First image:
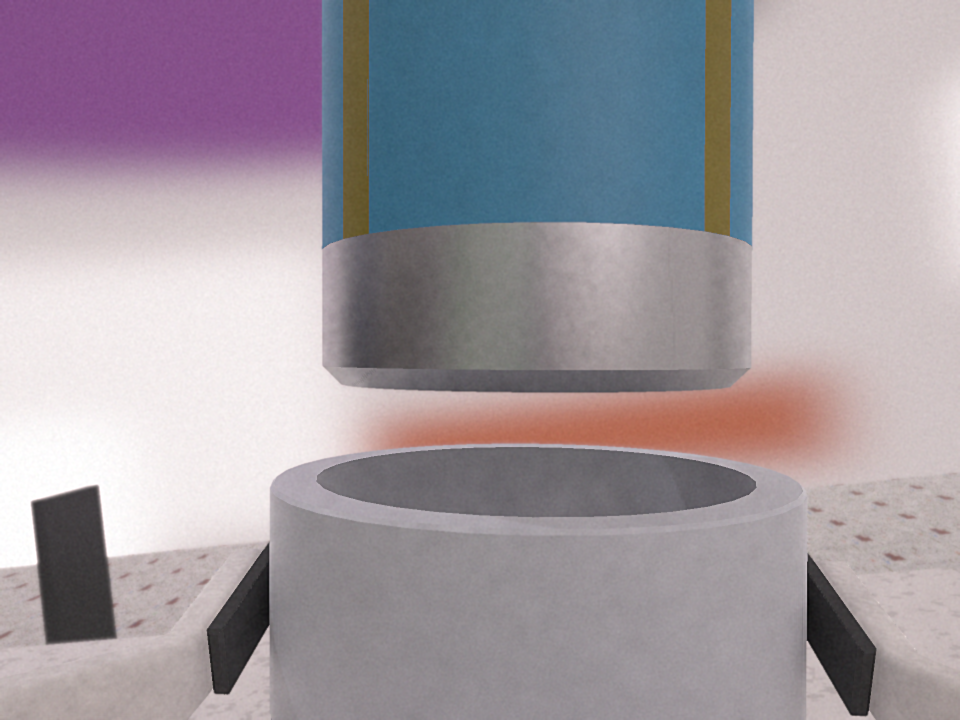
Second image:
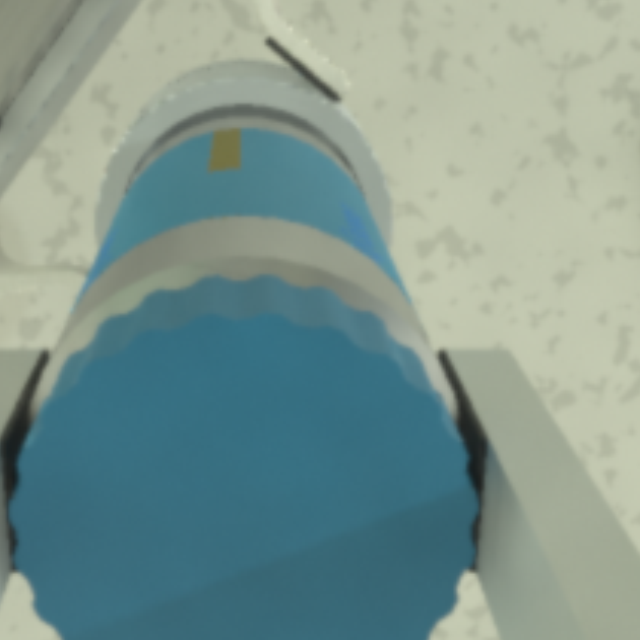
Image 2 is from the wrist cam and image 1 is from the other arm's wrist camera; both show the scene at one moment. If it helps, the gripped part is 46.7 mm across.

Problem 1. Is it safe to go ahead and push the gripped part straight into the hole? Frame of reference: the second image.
Yes. It's lined up and straight, so slide it straight in.
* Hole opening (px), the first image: [532, 472]
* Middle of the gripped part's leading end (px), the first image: [532, 383]
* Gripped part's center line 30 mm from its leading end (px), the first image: [533, 116]
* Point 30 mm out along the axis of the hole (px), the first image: [533, 206]
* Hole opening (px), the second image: [243, 231]
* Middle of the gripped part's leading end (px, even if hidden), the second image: [243, 244]
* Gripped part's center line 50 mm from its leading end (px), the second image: [243, 335]
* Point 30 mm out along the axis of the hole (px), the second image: [243, 275]
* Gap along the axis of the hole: 10.1 mm
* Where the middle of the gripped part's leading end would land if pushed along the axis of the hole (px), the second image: [243, 231]
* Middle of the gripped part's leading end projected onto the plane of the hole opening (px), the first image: [532, 472]
